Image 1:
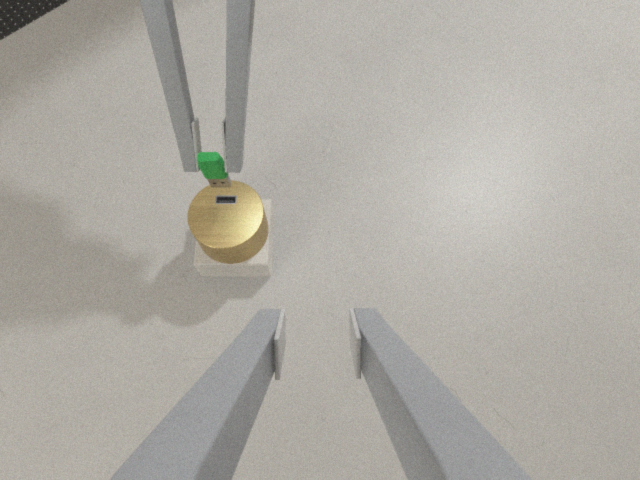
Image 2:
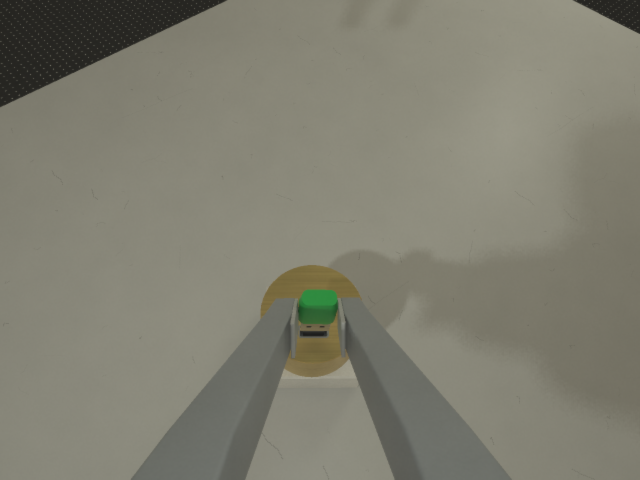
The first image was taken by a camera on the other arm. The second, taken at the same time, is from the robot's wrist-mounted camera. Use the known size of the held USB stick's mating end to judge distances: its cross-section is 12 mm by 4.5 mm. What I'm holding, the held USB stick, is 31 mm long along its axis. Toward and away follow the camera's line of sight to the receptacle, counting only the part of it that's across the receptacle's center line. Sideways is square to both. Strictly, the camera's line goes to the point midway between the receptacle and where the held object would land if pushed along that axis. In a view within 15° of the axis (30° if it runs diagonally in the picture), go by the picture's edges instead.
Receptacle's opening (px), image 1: (225, 199)
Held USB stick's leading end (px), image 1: (221, 184)
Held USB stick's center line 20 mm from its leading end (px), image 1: (213, 167)
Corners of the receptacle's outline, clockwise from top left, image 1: (216, 196), (235, 196), (235, 202), (216, 202)
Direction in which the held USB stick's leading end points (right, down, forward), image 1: [0.06, 0.40, 0.92]
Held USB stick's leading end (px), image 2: (314, 325)
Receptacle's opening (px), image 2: (313, 331)
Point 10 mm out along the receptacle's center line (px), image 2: (314, 323)
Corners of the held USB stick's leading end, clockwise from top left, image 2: (300, 320), (328, 320), (329, 331), (300, 331)
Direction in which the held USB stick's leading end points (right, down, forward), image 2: [-0.07, 0.50, 0.86]
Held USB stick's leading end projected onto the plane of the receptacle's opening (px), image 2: (313, 336)
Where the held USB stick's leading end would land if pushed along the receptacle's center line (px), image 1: (226, 196)
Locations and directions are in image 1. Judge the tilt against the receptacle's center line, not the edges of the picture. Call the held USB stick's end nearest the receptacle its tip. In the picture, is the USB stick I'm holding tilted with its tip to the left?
No
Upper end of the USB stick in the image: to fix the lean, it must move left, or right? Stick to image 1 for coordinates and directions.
right
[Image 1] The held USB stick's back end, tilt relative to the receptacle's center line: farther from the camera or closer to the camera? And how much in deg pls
1° farther
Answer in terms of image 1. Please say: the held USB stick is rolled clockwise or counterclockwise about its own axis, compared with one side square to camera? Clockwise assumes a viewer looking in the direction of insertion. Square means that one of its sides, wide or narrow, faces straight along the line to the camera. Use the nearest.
Clockwise
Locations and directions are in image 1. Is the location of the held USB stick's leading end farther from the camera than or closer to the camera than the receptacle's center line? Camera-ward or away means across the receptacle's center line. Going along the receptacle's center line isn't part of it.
Farther
